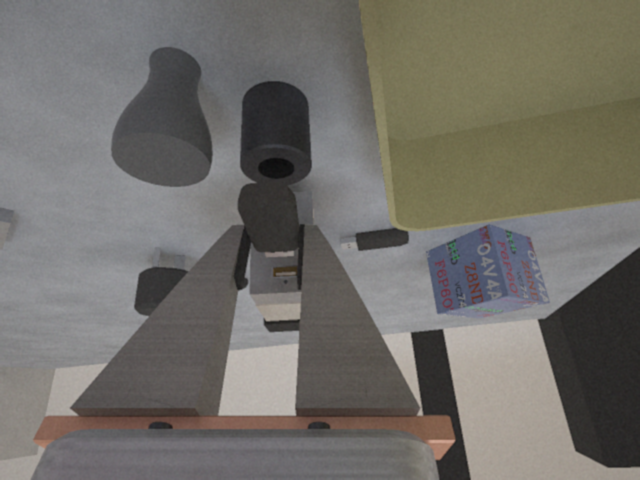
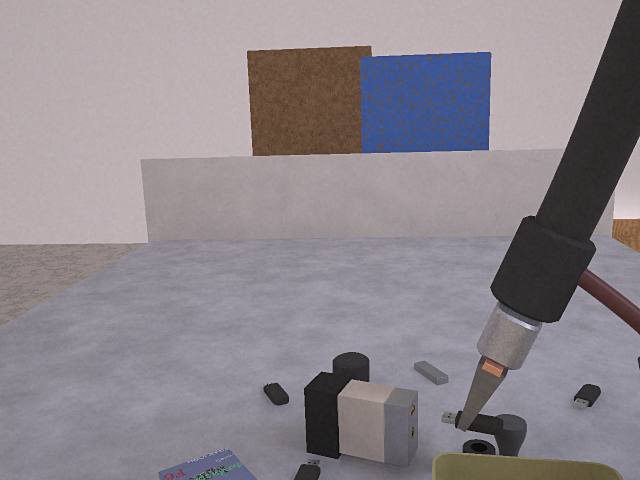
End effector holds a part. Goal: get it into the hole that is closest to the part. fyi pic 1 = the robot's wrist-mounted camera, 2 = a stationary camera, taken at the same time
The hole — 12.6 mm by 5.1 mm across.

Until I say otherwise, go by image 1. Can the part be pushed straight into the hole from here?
Yes. It's lined up and straight, so guide it straight in.
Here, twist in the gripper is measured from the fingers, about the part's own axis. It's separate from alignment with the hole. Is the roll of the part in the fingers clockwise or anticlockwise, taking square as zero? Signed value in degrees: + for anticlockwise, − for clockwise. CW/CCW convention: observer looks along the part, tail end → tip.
3
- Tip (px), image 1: (280, 251)
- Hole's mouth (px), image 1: (285, 271)
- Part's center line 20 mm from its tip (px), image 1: (274, 232)
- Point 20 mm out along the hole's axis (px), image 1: (281, 257)
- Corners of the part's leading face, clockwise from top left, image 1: (266, 247), (293, 246), (294, 256), (266, 257)
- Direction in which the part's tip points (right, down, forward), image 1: [0.00, 0.39, 0.92]
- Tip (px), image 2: (443, 416)
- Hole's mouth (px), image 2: (412, 411)
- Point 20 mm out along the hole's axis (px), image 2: (435, 415)
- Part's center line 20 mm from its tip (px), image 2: (466, 420)
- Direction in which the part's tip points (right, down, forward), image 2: [-0.91, -0.06, 0.40]
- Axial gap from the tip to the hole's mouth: 2.68 cm
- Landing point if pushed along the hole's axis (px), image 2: (412, 411)
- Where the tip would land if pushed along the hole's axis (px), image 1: (285, 271)
